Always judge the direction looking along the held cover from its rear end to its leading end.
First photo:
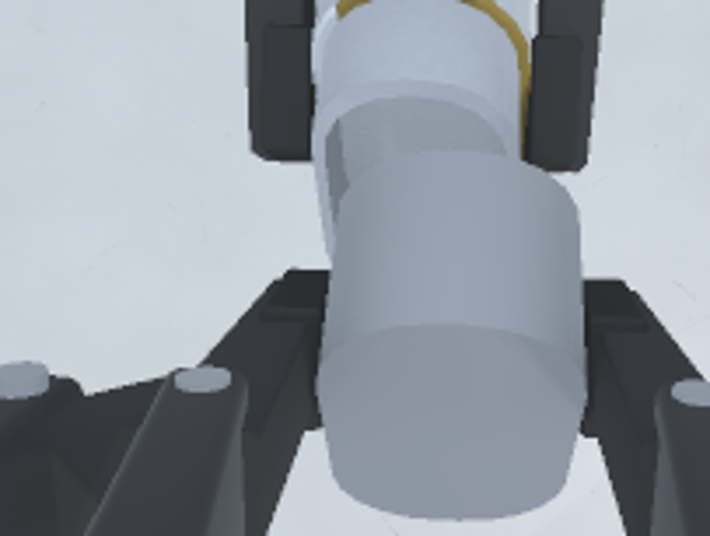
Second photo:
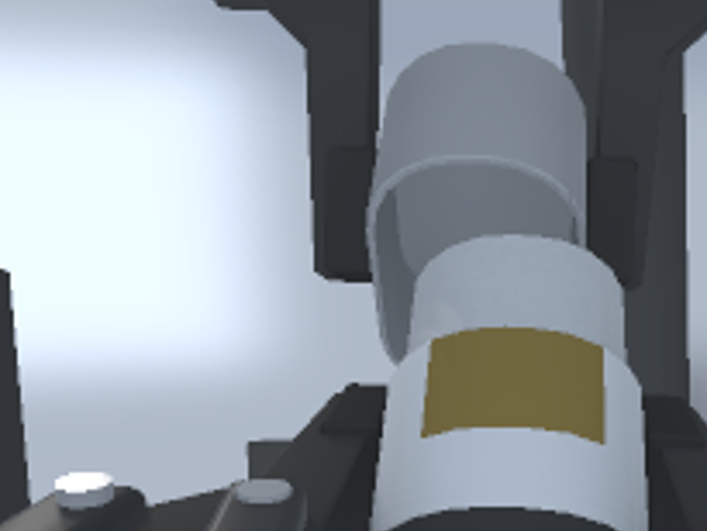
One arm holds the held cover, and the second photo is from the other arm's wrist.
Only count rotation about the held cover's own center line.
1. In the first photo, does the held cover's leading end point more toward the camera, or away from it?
away
